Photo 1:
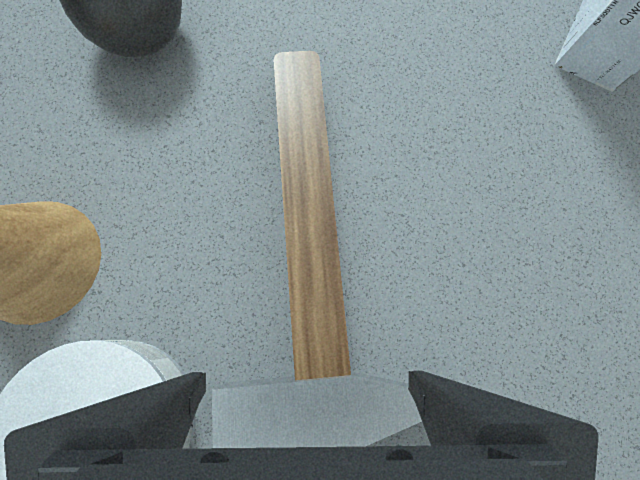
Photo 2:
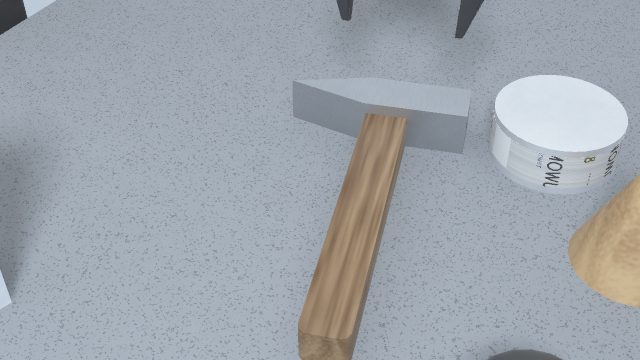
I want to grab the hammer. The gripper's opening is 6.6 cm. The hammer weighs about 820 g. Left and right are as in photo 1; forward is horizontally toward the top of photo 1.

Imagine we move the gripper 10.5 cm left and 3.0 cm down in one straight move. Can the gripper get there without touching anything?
Yes

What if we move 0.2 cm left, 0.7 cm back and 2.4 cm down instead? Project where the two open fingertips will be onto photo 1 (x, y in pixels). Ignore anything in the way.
(214, 393) and (388, 392)

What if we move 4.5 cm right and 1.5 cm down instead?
(340, 376) and (517, 375)

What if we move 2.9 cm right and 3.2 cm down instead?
(297, 372) and (458, 371)

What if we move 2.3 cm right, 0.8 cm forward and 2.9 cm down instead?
(284, 351) and (446, 350)
